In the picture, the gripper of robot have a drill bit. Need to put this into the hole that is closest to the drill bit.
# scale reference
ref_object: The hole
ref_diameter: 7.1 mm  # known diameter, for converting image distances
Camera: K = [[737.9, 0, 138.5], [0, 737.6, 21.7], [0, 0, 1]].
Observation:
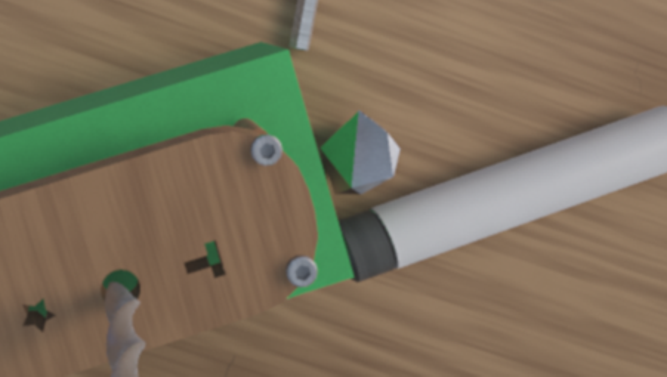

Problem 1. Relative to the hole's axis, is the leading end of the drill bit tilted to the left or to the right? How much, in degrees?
0 degrees

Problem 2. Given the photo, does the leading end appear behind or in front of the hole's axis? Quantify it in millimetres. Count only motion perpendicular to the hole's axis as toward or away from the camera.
0.9 mm behind
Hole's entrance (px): (120,289)
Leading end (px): (121,294)
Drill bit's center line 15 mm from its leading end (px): (124,333)
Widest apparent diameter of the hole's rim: 40 px
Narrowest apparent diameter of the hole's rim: 39 px
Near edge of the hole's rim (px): (119,269)
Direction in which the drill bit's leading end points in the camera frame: [-0.06, -0.04, 1.00]
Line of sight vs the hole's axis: 22 degrees

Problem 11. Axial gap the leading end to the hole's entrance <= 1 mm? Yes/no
Yes
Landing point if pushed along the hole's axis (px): (121,294)
